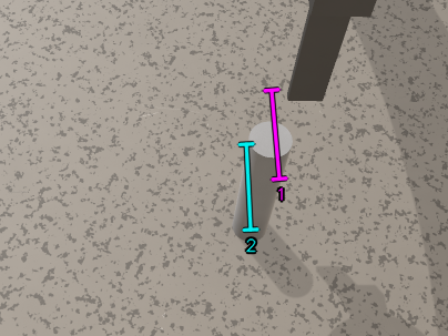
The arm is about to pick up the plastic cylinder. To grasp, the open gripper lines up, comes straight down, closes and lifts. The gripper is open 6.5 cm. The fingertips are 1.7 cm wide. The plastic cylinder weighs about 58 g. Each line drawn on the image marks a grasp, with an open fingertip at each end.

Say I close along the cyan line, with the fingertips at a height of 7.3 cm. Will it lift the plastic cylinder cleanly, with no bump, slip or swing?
Yes
